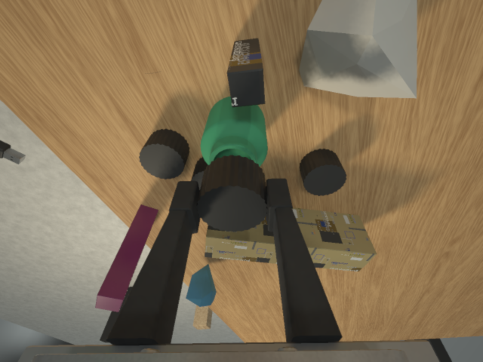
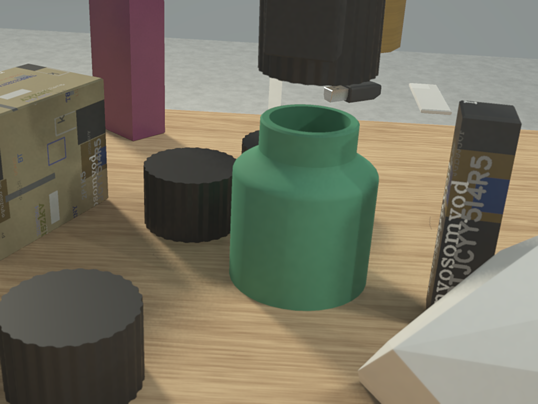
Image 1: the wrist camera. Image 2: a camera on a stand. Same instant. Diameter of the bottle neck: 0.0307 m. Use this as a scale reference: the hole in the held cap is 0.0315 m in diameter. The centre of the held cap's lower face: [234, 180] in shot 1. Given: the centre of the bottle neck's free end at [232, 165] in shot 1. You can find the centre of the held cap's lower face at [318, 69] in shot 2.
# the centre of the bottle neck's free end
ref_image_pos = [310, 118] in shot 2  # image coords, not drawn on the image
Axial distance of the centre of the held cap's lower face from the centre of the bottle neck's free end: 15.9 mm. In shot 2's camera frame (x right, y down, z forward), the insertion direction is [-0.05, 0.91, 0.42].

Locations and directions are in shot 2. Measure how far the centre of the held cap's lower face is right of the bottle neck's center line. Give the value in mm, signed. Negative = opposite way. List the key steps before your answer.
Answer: Leading end at [318, 69], bottle neck at [310, 118]
Gap along the axis ≈ 15.9 mm
Pushed straight on, it lands at [313, 121]
Its miss has a component of 3.9 px right
Scale that way ≈ 3.28 px/mm
Offset = 3.9 / 3.28 = 1.2 mm
Answer: 1.2
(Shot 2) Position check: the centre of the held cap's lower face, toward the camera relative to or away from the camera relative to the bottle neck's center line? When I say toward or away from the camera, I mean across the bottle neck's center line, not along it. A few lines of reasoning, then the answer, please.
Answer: Shot 2: leading end at [318, 69], bottle neck at [310, 118]
Shot 1: leading end at [234, 180], bottle neck at [232, 165]
Let g be the gap along the axis, d the offset away from shot 2's camera, and s the offset to the right in shot 2
s ≈ 1.2 mm
In shot 2 it looks 14.5 mm out along the axis: 0.95 g + 0.31 d = 14.5
In shot 1 it looks 1.5 mm across the axis (right is positive): -0.95 d - 0.31 s = 1.5
Solving: g = 15.9 mm, d = -2.0 mm
Answer: toward
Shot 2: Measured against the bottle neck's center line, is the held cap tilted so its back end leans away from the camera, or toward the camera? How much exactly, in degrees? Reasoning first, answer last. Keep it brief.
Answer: If it were straight, the held cap would be seen about 76° from end-on
It's seen about 76° from end-on
Its back end leans 76 - 76 = 0°
Answer: 0°
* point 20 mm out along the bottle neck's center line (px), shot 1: [230, 186]
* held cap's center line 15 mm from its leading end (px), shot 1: [232, 199]
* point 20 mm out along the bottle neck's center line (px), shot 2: [315, 54]
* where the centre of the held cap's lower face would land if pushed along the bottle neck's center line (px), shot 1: [235, 163]
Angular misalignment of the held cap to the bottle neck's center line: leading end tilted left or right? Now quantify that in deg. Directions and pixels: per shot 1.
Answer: 0°
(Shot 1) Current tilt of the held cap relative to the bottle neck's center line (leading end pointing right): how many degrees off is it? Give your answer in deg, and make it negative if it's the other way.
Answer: 0
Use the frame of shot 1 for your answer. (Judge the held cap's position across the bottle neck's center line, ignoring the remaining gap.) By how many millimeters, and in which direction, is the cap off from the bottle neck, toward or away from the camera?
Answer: 1.7 mm toward the camera
